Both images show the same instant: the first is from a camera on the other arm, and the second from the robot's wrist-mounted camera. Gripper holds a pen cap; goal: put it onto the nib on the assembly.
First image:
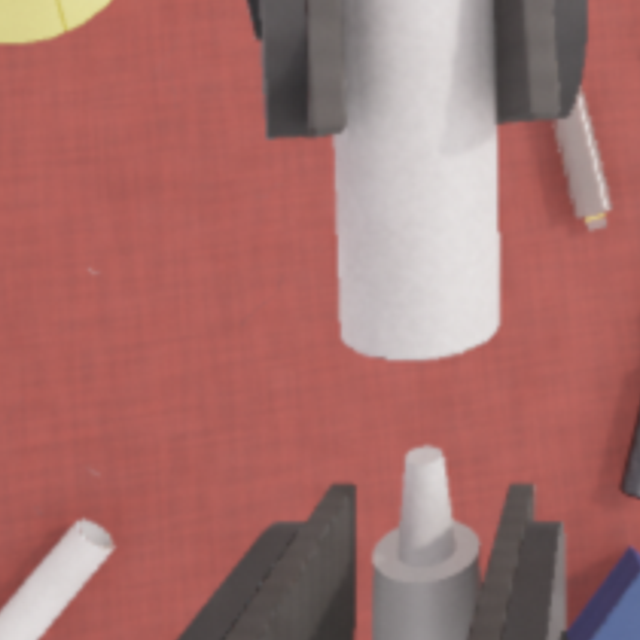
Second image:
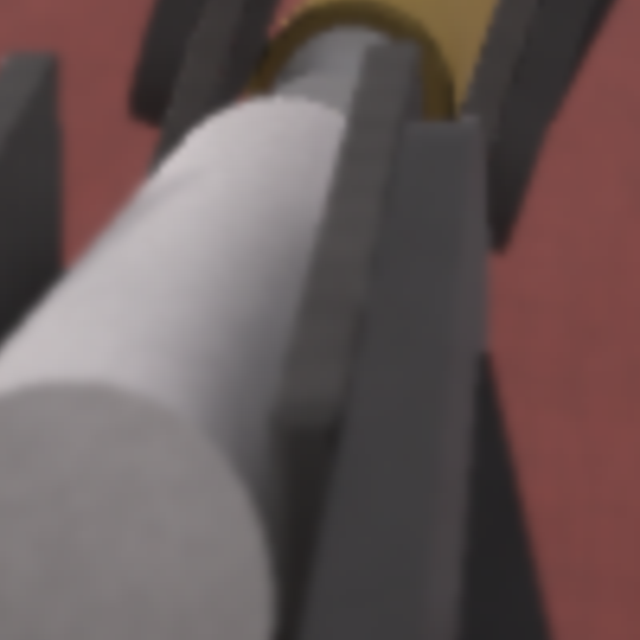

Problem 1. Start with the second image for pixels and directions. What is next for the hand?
It's lined up and straight, so slide it straight on.
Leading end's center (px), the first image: (421, 328)
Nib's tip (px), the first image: (424, 455)
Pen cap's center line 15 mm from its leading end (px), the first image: (416, 159)
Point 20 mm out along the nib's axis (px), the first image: (418, 237)
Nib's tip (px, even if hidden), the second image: (305, 188)
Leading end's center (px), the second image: (276, 234)
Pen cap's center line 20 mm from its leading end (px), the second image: (209, 350)
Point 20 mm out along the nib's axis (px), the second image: (250, 283)
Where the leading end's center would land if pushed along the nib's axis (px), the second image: (306, 182)
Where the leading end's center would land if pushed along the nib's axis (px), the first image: (424, 457)
